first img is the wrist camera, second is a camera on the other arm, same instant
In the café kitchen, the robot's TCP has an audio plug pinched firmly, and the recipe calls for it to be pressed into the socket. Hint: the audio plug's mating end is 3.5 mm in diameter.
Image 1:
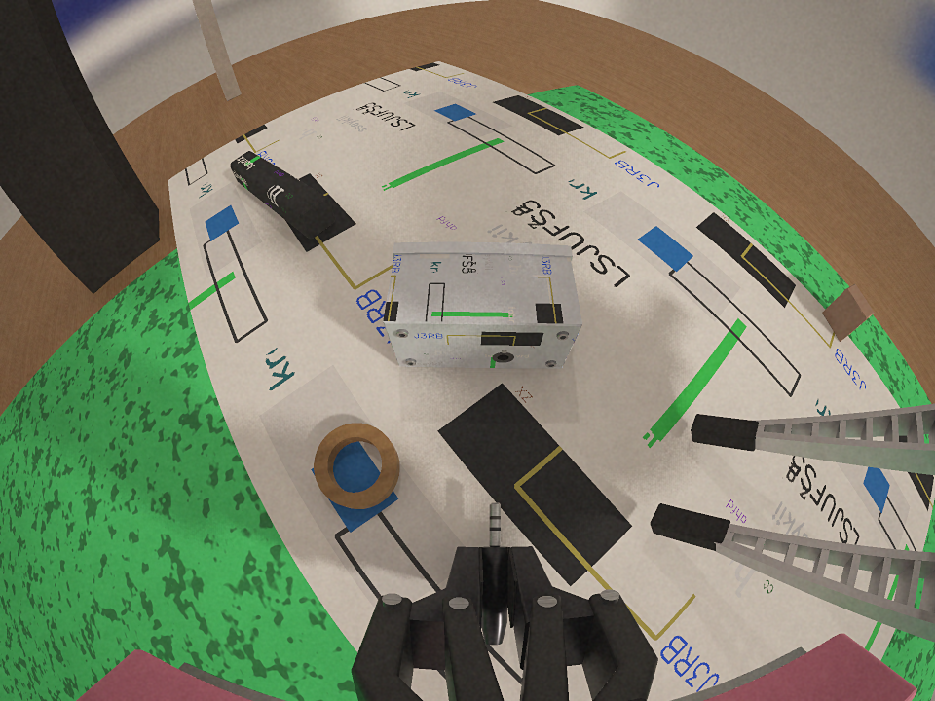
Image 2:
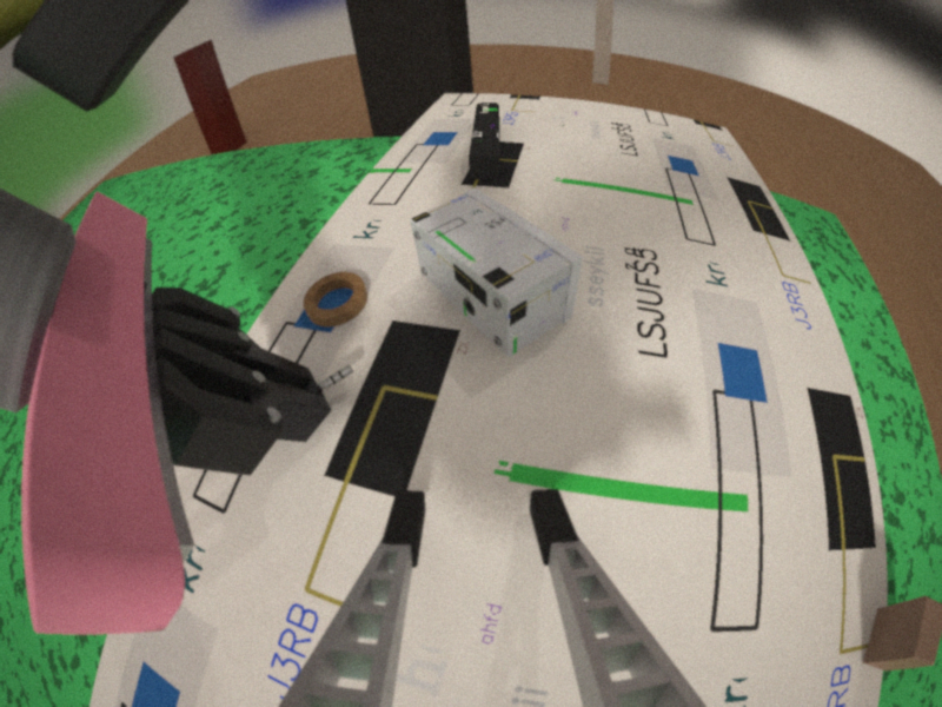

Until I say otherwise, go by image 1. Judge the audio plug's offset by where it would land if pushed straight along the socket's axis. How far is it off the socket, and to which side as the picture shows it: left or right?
3.3 mm to the left
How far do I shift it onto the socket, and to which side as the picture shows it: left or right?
3.3 mm to the right
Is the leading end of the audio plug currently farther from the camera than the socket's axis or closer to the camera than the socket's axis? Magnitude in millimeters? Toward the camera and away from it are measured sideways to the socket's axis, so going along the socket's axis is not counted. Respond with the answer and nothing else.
0.7 mm closer
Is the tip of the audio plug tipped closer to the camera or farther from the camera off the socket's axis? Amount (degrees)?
2° closer
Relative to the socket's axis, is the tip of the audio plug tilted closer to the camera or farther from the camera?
closer
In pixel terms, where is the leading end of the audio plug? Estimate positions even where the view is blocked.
(495, 503)
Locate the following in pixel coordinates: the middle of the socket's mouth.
(503, 357)
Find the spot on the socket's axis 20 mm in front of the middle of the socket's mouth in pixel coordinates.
(504, 410)
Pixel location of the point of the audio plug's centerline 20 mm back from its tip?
(494, 565)
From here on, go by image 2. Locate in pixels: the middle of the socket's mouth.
(469, 306)
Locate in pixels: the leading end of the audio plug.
(351, 368)
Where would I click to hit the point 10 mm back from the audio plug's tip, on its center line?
(328, 382)
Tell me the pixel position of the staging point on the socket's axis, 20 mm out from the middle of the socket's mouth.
(427, 331)
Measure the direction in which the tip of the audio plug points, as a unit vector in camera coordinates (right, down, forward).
[0.80, -0.53, 0.28]
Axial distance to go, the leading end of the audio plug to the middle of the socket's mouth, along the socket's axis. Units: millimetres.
51.4 mm
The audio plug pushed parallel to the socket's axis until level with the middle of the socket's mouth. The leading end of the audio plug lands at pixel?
(464, 301)
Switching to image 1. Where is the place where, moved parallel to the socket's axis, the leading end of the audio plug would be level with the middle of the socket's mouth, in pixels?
(493, 356)
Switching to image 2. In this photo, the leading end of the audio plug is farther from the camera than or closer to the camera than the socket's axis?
farther
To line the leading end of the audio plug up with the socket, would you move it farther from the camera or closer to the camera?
closer
